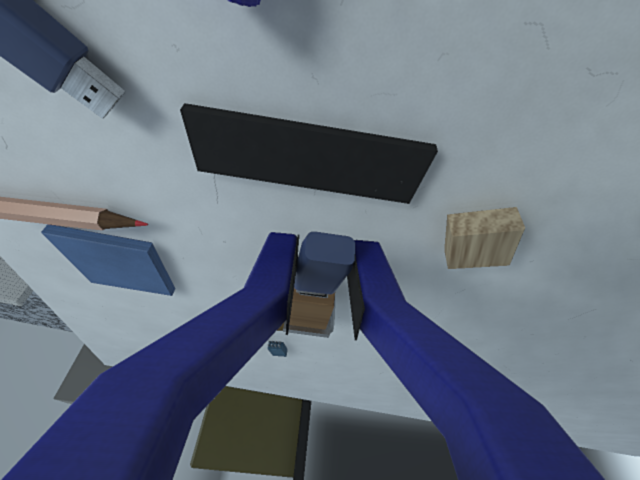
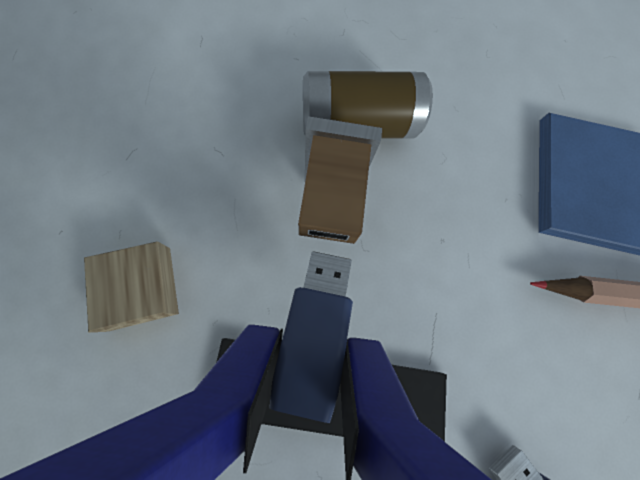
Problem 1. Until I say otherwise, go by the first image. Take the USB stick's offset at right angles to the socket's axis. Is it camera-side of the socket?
Yes.
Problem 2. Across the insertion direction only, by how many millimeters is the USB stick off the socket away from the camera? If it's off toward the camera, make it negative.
-3.3 mm
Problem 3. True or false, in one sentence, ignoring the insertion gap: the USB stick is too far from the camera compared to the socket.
False, it is not too far from the camera.
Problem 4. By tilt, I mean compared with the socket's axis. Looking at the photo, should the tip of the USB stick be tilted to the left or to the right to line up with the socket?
To the right.
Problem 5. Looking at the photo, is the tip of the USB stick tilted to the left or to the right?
To the left.
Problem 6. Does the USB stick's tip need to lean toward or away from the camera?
It needs to lean toward the camera.
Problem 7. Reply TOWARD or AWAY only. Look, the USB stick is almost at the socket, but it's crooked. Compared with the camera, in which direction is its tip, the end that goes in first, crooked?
AWAY
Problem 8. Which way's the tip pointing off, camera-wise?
Away from the camera.
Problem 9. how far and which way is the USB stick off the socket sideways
1.5 mm left
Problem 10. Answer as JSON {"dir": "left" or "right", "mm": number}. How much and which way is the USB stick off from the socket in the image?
{"dir": "left", "mm": 1.5}
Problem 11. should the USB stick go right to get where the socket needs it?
yes
